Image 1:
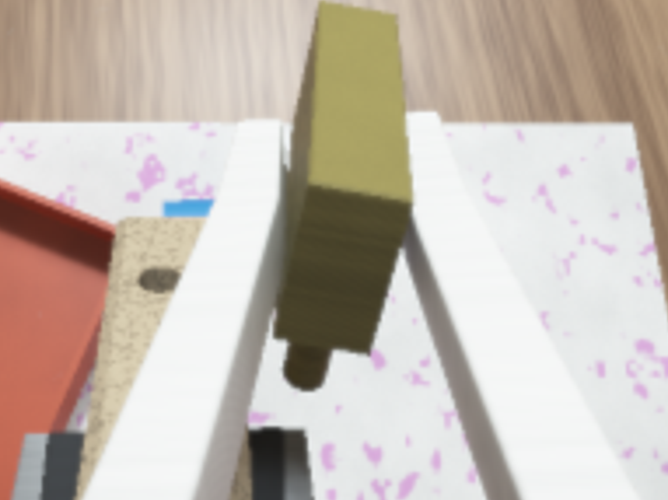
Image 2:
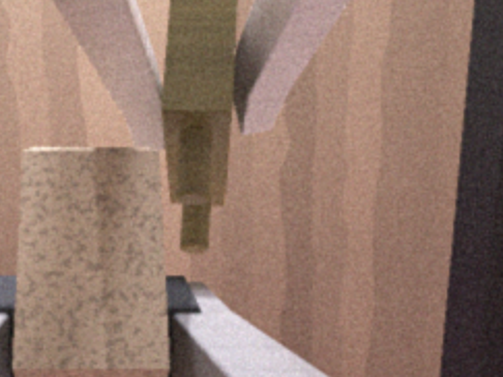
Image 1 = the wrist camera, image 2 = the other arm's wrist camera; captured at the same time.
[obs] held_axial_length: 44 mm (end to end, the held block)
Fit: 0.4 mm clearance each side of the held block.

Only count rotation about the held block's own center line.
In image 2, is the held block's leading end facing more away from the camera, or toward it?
Toward
